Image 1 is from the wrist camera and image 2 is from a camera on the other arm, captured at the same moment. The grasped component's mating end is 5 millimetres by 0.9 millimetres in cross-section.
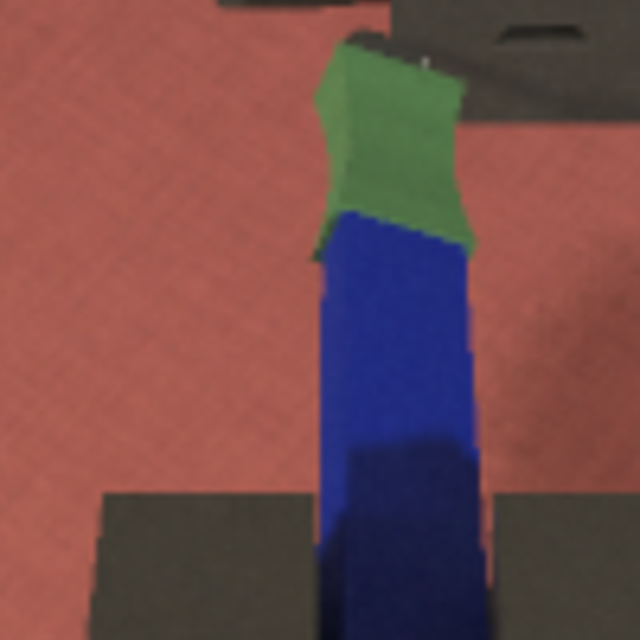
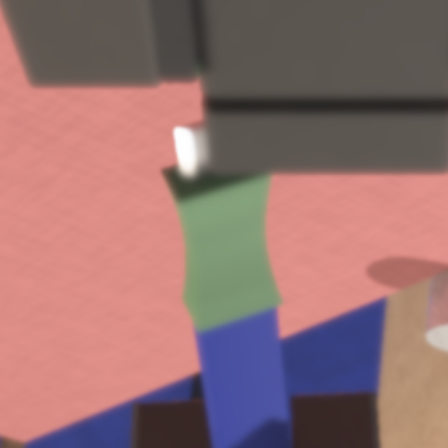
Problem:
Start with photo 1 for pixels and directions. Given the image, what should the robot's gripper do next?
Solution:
Tilt the grasped component's back end 2.1 degrees left and 3.6 degrees away from the camera, pivoting on its tip. Roll it 22.5 degrees counterclockwise, as seen from its back end. Shift the grasped component 0.9 cm right. Then guide it straight in.
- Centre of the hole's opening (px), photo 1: [542, 36]
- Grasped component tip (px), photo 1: [388, 42]
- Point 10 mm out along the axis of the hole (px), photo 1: [547, 147]
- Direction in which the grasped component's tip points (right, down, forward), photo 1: [0.00, -0.65, 0.76]
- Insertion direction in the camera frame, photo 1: [0.03, -0.70, 0.71]
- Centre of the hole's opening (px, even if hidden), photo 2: [331, 108]
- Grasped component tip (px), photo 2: [209, 122]
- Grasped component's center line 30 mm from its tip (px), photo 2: [243, 382]
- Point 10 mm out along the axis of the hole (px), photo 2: [331, 202]
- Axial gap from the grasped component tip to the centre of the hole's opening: 0.1 cm
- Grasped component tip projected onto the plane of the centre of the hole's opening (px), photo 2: [209, 112]
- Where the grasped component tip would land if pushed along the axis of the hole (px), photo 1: [388, 32]

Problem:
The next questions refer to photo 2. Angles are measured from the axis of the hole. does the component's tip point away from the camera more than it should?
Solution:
yes

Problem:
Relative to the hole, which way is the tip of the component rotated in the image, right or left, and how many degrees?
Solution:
Left, 1.9 degrees

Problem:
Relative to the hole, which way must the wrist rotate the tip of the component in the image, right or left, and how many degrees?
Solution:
Right, 1.9 degrees
